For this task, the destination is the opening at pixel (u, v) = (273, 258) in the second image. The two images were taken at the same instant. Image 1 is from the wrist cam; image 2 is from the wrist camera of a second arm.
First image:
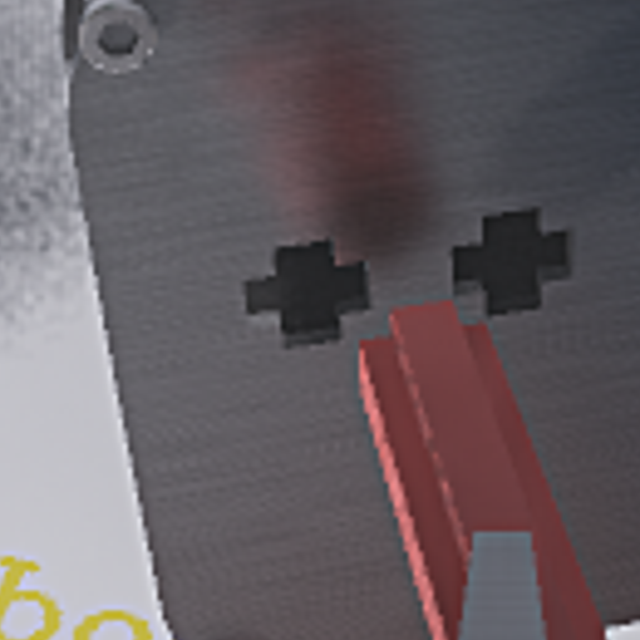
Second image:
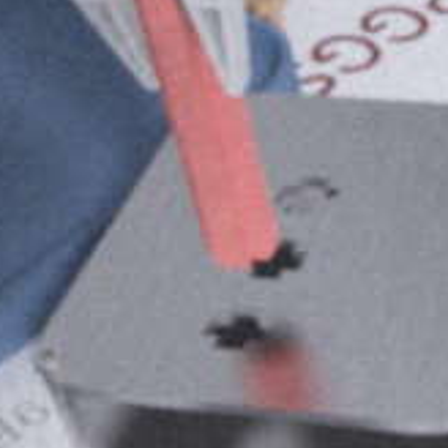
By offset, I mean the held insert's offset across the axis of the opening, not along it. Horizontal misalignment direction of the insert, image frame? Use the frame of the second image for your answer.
left
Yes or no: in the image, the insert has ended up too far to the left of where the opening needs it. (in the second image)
Yes
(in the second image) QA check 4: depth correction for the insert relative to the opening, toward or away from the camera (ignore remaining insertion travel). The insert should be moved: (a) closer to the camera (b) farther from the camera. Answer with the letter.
b
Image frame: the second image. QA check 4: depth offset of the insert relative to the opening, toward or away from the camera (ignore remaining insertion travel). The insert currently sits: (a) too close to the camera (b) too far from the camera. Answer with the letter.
a
